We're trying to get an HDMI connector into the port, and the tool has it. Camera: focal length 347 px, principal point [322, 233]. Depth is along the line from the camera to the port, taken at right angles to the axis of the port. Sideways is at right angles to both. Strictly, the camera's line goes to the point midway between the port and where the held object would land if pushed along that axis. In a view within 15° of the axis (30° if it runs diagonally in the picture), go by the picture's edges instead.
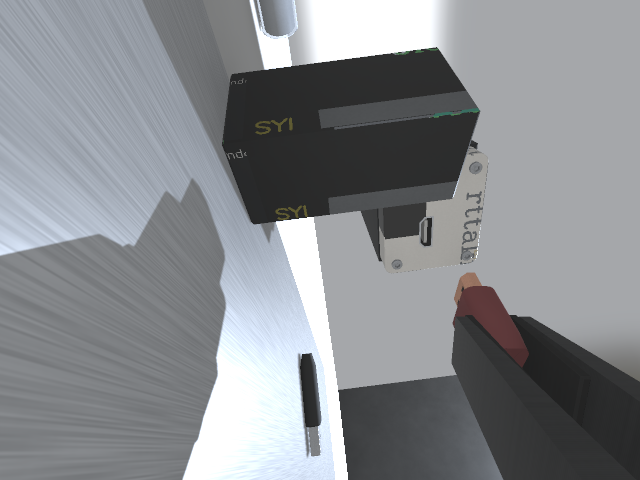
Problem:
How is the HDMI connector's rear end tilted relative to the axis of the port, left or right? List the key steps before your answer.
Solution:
Tip at [463, 287]
10 mm back along its center line: [473, 309]
If it were straight, that would be at [476, 307]
The difference has a component of 3.4 px left
At about 3.24 px/mm, that's 3.4 / 3.24 = 1.0 mm
Its rear end leans asin(1.0 / 10) = 6° that way, so its tip points right
Answer: Left
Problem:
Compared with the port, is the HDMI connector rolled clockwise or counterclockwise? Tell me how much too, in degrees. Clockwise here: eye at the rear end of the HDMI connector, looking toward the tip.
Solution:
Clockwise, 7°
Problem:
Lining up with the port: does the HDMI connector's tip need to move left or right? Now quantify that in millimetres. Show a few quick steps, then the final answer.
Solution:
Tip at [463, 287], port at [426, 232]
Gap along the axis ≈ 39.6 mm
Pushed straight in, it lands at [426, 232]
Its miss has a component of 0.1 px left
Scale that way ≈ 2.33 px/mm
Offset = 0.1 / 2.33 = 0.0 mm
Answer: 0.0 mm
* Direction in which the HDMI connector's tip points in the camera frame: [0.01, -0.55, 0.83]
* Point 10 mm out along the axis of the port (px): [433, 243]
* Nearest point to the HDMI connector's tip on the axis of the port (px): [463, 287]
